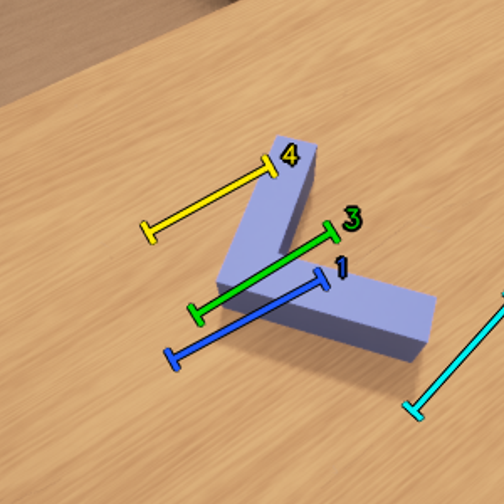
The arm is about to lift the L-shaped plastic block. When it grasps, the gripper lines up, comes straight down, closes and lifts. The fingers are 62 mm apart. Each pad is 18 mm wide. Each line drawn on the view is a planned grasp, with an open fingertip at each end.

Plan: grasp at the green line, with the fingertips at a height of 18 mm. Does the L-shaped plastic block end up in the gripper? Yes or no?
Yes
